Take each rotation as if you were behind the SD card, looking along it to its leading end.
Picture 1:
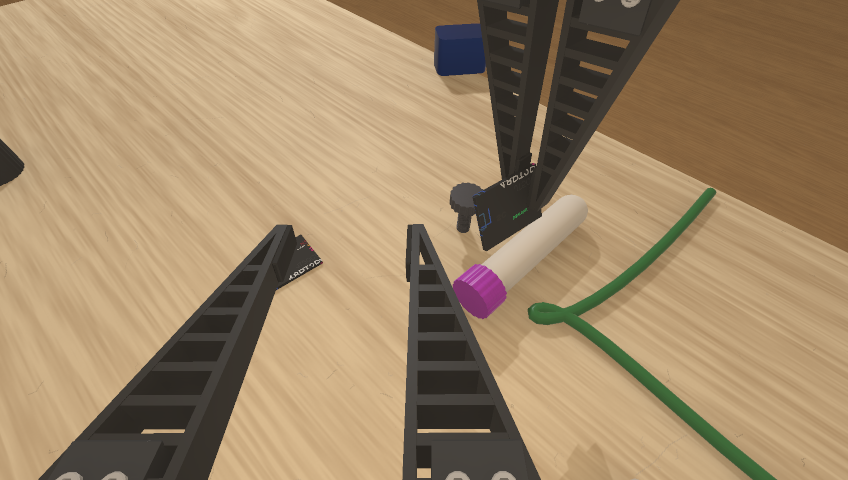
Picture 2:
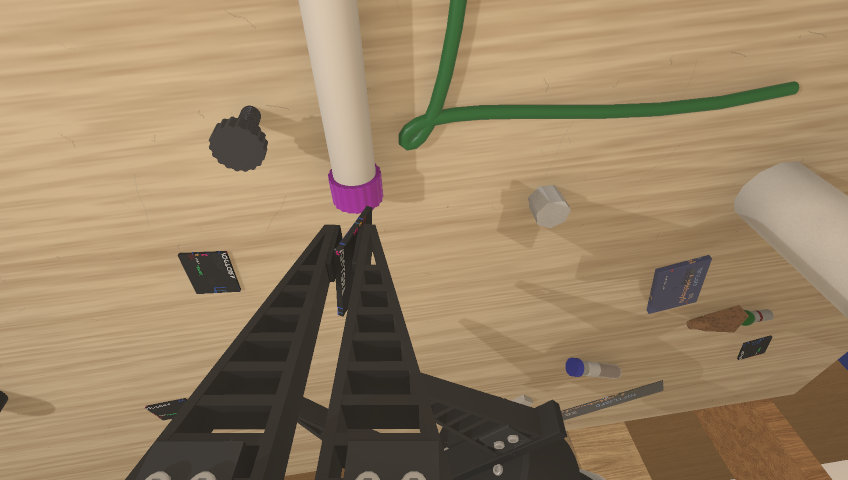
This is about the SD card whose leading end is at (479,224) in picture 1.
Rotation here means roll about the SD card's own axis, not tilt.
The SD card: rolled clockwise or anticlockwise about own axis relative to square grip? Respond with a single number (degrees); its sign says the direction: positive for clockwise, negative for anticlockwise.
+18

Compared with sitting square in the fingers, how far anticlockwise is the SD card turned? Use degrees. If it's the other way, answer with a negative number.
-18
